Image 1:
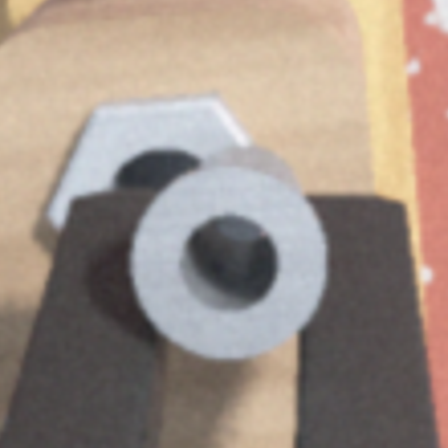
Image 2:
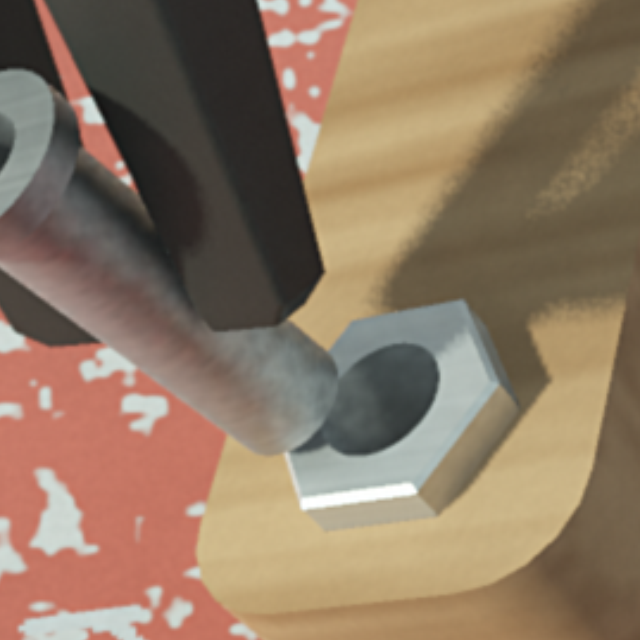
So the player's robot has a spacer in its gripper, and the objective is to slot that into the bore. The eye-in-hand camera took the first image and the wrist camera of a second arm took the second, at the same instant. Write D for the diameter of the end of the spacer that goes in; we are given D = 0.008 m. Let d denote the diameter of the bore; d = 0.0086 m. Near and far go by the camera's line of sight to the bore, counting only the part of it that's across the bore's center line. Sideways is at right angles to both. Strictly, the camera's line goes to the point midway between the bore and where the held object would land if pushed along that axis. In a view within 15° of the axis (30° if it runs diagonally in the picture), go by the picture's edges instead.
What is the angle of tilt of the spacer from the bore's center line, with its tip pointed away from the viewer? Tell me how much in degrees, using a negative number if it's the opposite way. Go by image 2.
4

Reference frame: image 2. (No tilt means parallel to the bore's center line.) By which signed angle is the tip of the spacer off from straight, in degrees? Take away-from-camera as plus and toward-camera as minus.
+4°

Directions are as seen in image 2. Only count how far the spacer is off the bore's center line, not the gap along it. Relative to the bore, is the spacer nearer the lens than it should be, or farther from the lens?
Farther

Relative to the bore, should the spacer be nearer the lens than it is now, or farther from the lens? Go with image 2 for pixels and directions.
Nearer

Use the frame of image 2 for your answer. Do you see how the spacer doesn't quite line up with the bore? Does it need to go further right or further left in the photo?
It needs to go further right.

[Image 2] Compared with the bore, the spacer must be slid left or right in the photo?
Right

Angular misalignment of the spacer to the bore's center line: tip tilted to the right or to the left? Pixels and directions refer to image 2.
right

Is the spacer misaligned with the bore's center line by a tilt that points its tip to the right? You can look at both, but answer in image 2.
yes

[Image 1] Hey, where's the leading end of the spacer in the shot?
[244, 201]

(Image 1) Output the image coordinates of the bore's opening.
[165, 207]

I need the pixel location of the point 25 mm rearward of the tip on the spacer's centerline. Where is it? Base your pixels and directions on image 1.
[230, 257]

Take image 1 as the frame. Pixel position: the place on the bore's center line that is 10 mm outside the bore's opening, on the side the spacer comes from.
[152, 245]

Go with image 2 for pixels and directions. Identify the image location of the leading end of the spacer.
[286, 399]

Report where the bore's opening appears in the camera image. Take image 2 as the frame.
[380, 399]

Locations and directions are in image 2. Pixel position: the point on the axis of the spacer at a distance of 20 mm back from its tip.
[68, 228]

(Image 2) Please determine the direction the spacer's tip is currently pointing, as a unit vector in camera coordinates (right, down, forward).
[0.49, 0.36, 0.79]

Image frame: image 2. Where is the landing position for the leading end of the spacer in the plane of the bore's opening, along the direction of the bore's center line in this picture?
[304, 417]

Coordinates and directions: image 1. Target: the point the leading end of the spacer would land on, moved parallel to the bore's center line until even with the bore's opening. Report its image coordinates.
[246, 194]

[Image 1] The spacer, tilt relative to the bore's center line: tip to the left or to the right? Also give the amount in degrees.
left, 1 degree

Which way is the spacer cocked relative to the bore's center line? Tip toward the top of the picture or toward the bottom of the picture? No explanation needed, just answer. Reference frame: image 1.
down
